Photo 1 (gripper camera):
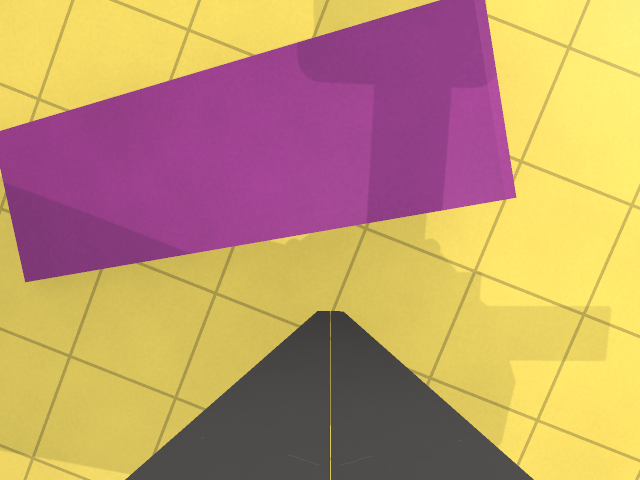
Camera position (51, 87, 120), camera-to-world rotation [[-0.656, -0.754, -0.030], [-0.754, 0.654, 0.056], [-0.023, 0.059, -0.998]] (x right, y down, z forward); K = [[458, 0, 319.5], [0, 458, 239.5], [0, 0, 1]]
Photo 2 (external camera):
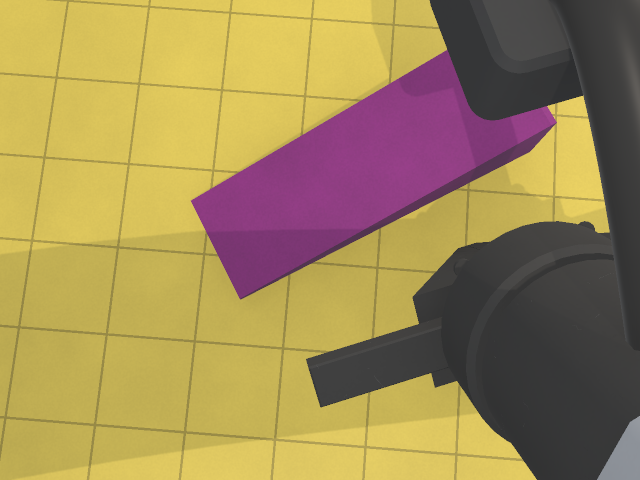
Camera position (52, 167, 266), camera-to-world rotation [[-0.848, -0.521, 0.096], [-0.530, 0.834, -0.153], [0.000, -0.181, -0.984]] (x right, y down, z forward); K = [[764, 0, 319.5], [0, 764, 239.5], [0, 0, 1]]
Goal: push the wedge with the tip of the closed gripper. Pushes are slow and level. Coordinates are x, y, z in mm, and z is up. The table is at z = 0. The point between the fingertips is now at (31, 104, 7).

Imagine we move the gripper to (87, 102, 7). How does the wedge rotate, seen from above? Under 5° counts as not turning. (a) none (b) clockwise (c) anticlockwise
b

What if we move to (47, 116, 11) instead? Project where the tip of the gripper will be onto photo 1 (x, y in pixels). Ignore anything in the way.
(248, 305)

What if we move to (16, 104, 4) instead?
(368, 361)

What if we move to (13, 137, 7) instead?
(278, 457)

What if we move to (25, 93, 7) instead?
(381, 308)
